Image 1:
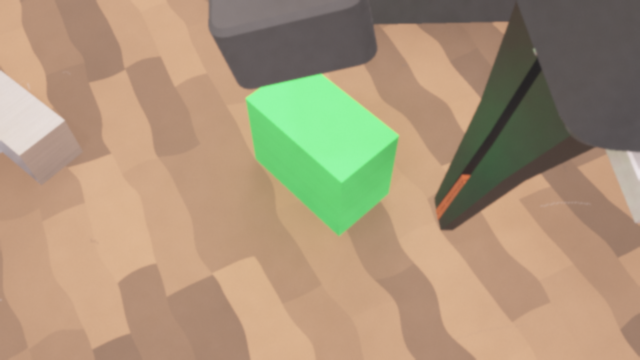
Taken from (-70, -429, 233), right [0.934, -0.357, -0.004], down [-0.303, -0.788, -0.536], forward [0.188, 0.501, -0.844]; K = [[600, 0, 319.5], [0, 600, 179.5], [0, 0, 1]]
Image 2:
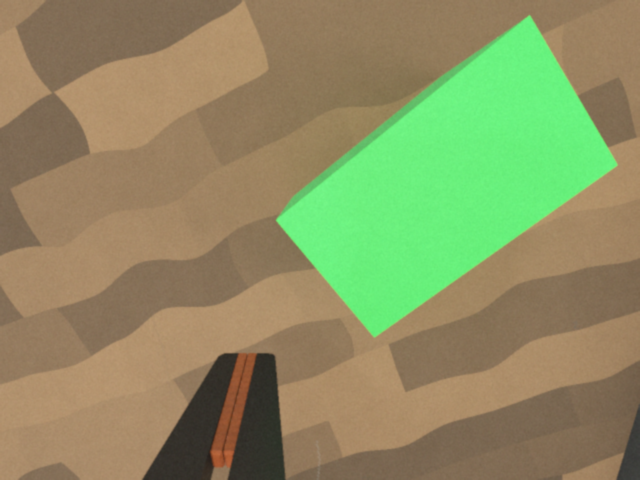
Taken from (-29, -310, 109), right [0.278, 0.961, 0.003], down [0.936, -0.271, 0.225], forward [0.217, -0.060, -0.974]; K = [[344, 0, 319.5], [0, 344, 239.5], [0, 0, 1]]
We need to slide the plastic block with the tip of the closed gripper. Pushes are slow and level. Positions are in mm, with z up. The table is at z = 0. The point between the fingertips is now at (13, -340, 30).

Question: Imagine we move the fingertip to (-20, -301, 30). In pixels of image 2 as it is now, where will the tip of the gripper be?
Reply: (366, 187)

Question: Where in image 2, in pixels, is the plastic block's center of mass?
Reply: (413, 184)

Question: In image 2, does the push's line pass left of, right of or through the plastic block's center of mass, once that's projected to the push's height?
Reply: Left of it

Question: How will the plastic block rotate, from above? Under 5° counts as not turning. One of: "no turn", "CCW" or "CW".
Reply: CW
